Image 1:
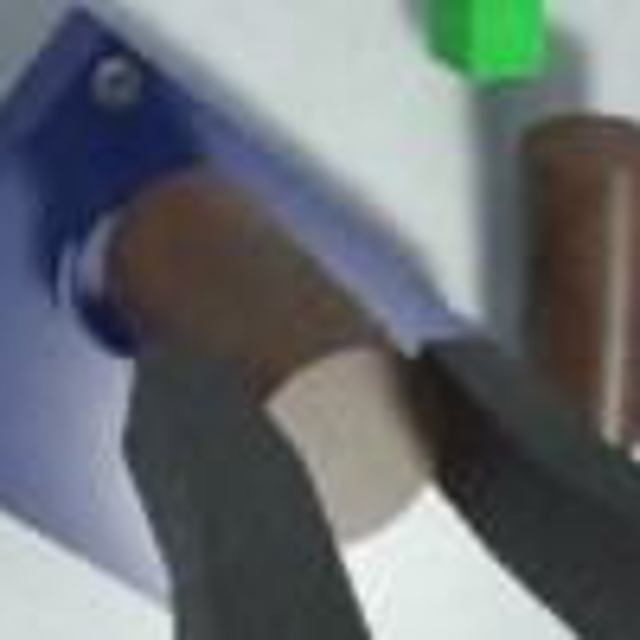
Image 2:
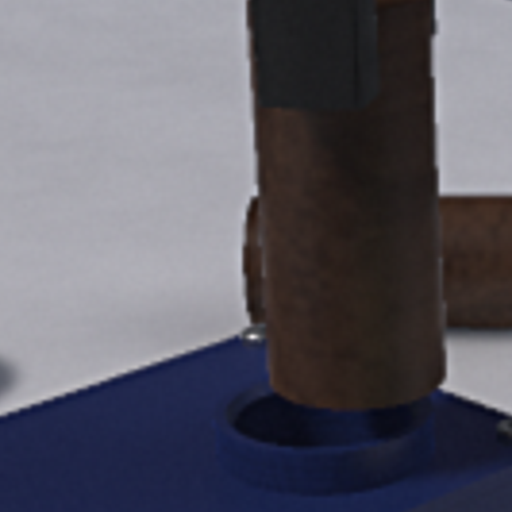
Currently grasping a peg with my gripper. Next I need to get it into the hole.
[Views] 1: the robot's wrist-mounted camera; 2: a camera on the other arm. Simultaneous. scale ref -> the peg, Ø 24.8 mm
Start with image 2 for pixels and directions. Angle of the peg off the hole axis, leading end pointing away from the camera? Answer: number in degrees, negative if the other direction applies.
0
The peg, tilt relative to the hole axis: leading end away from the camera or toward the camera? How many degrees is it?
0 degrees
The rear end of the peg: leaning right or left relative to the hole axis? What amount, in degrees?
0 degrees
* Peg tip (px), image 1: (186, 255)
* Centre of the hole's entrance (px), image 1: (162, 276)
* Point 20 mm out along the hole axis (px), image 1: (209, 337)
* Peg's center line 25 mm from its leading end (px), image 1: (251, 334)
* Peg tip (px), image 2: (357, 375)
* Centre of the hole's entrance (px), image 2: (322, 408)
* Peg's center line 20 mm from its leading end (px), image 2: (350, 238)
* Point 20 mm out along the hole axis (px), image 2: (315, 274)
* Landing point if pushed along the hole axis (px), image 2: (359, 413)
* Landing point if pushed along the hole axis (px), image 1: (173, 239)
